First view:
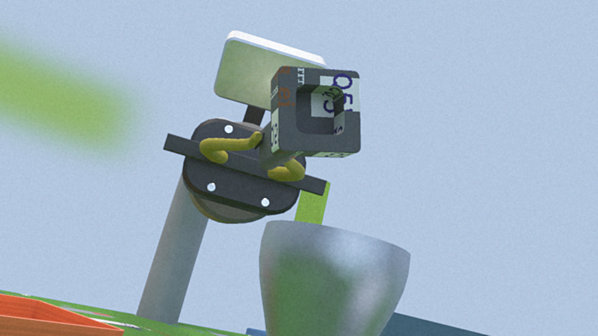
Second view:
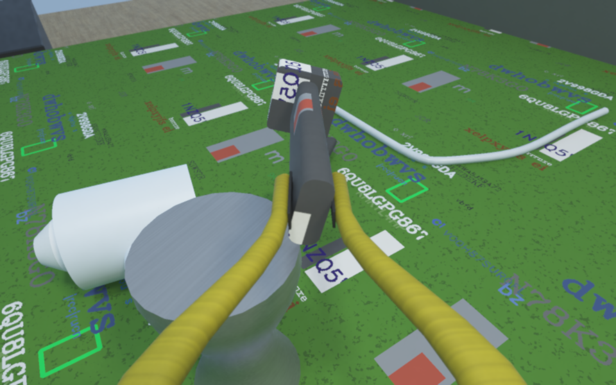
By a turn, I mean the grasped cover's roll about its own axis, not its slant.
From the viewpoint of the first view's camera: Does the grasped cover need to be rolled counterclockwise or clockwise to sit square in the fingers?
clockwise
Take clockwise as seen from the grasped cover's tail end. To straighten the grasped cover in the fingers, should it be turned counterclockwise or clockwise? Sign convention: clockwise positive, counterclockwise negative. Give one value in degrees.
-16
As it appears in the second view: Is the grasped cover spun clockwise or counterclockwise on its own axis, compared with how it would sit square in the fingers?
clockwise
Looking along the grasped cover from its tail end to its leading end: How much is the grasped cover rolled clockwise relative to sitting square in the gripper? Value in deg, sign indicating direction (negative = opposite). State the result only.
16
